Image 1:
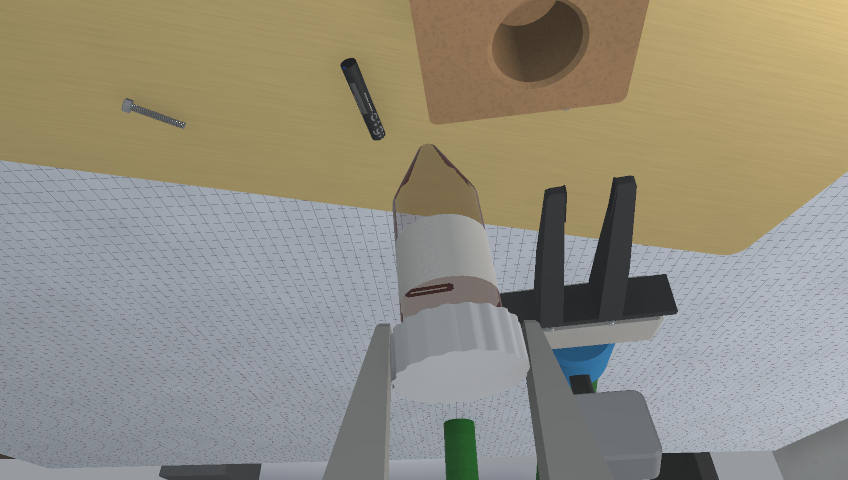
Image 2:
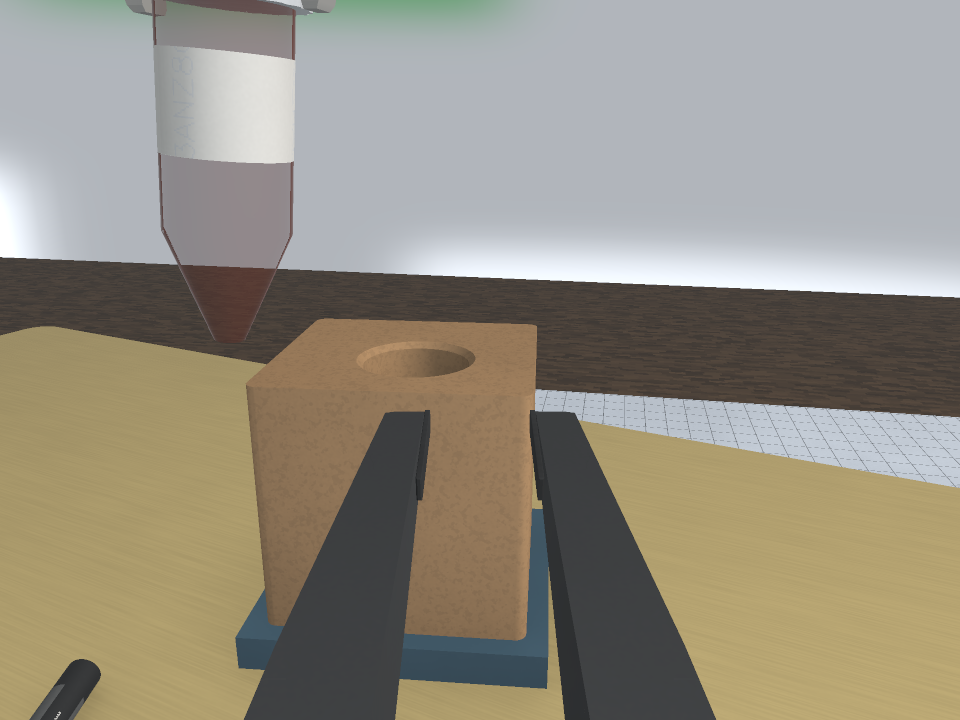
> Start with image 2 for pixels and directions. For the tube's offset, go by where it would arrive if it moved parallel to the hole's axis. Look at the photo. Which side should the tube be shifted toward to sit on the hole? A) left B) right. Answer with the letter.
B
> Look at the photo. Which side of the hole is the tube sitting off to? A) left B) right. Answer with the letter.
A
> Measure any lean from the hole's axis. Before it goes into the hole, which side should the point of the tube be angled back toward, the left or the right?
It should be angled back toward the right.
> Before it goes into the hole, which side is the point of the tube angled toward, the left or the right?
It's angled toward the left.
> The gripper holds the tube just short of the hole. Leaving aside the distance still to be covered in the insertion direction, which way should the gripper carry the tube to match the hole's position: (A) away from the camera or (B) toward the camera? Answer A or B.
A
